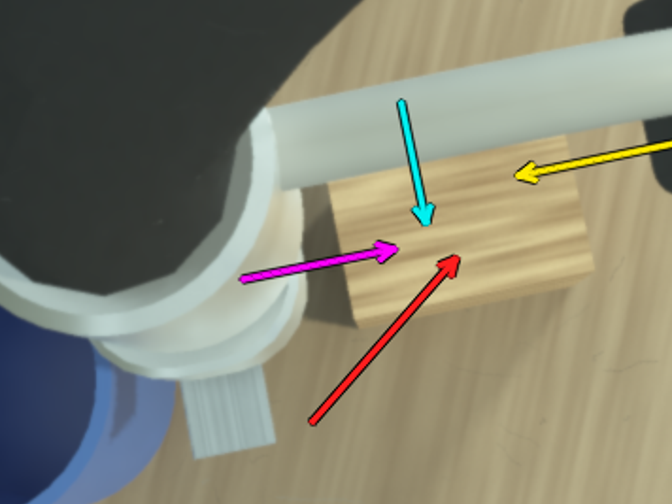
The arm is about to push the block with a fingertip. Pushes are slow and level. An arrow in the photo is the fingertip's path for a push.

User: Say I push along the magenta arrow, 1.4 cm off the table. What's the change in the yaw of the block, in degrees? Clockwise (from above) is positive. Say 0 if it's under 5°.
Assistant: 0
